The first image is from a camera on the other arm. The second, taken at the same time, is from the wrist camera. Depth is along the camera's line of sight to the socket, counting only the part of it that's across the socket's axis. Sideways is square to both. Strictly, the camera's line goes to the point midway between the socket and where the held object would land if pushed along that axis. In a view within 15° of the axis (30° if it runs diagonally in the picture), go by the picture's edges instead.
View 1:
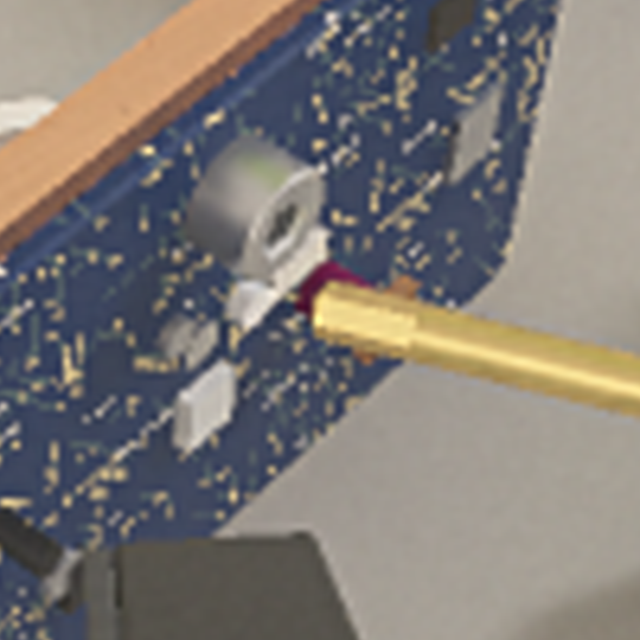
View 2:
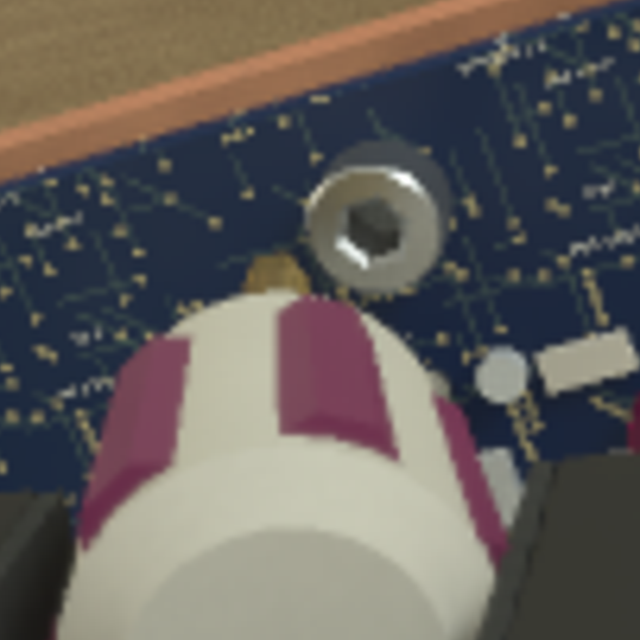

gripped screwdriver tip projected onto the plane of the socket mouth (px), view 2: (297, 241)
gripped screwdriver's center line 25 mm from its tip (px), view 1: (575, 371)
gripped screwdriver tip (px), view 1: (320, 308)
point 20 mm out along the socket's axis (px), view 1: (450, 330)
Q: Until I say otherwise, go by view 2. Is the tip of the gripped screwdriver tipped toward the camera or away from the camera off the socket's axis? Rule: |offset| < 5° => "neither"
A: away
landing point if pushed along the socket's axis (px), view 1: (241, 258)
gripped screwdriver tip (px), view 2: (275, 281)
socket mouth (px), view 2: (373, 232)
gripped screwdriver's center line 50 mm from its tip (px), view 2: (279, 403)
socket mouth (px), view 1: (285, 228)
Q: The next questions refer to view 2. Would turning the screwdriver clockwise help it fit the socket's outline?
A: No.
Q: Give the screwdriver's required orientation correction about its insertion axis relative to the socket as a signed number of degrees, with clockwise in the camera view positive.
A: -12°
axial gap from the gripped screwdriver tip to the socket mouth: 10 mm
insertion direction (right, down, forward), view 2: [0.01, -0.41, 0.91]
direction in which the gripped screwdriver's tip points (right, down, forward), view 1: [-0.88, -0.25, 0.40]
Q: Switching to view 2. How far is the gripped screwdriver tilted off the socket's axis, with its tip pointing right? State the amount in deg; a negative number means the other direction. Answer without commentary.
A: -5
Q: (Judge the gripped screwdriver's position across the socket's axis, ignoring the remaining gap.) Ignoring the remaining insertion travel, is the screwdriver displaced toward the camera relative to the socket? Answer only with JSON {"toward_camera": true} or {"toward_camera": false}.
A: {"toward_camera": false}
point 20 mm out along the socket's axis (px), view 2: (331, 318)
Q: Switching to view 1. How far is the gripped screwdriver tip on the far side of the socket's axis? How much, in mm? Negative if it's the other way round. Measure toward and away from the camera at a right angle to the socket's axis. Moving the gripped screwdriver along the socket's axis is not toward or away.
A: -5
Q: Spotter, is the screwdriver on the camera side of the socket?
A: Yes
